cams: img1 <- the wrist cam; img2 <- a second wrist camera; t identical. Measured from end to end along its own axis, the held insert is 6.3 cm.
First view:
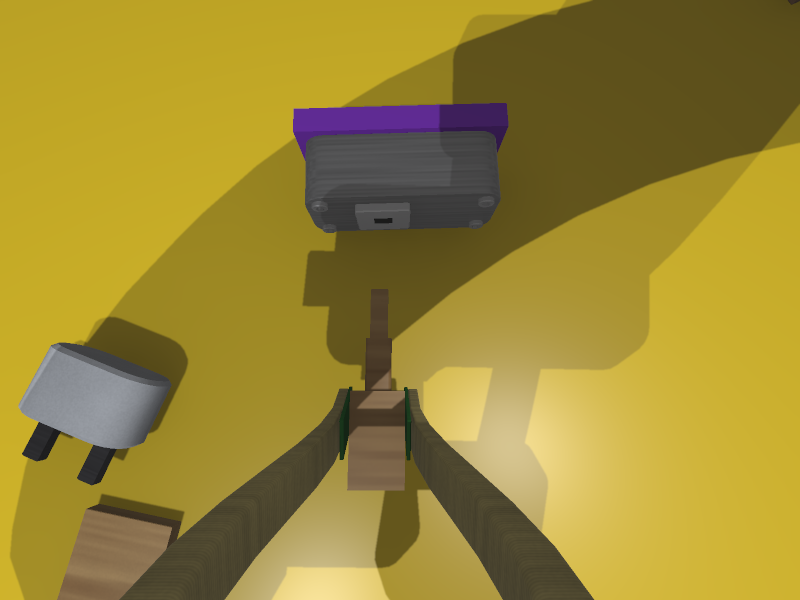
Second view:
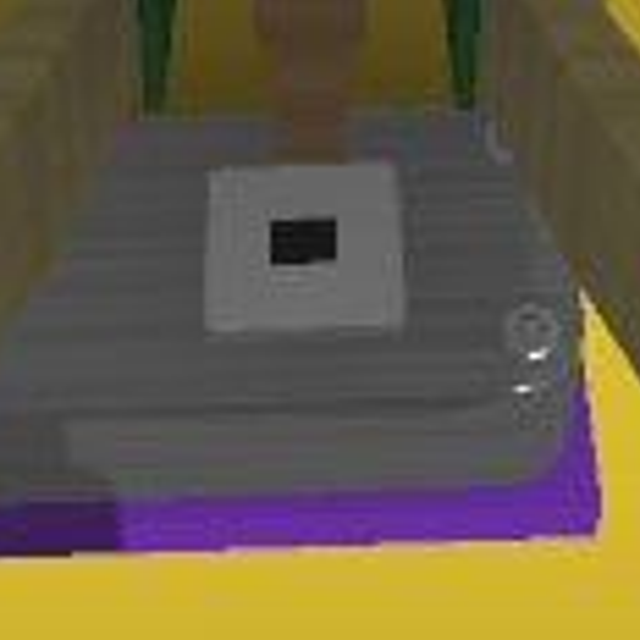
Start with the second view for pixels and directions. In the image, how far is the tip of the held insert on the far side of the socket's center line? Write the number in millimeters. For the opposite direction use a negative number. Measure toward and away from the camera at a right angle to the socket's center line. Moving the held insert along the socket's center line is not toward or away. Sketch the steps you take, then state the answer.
The second view: leading end at [310, 139], socket at [303, 241]
The first view: leading end at [379, 290], socket at [383, 220]
Let g be the gap along the axis, d the offset away from the second view's camera, and s the offset to the right in the second view
s ≈ 1.4 mm
In the second view it looks 8.4 mm out along the axis: 0.47 g + 0.88 d - 0.01 s = 8.4
In the first view it looks 23.6 mm out along the axis: 0.93 g + 0.37 d + 0.03 s = 23.6
Solving: g = 27.3 mm, d = -5.0 mm
Final answer: -5.0
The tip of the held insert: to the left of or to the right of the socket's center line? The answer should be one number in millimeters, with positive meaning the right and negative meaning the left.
1.4
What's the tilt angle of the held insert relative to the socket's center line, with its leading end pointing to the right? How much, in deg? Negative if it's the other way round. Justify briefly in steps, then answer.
Leading end at [310, 139]
10 mm back along its center line: [310, 74]
If it were straight, that would be at [305, 75]
The difference has a component of 4.6 px to the right
At about 12.2 px/mm, that's 4.6 / 12.2 = 0.4 mm
Its rear end leans asin(0.4 / 10) = 2° that way, so its leading end points to the left
Final answer: -2
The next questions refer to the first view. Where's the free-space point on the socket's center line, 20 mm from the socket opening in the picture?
[384, 273]
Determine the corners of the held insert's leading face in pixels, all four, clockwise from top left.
[370, 288], [388, 289], [388, 291], [371, 291]
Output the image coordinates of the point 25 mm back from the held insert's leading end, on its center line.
[378, 363]
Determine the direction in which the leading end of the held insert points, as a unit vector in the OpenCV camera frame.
[0.01, -0.98, 0.20]
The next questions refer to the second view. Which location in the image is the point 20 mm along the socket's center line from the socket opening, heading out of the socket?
[293, 134]
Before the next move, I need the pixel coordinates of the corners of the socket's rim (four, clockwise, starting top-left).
[269, 220], [336, 217], [337, 262], [269, 265]
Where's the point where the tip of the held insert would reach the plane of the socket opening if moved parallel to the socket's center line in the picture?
[321, 288]
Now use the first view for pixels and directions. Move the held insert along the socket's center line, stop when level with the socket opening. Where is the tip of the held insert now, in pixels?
[378, 215]
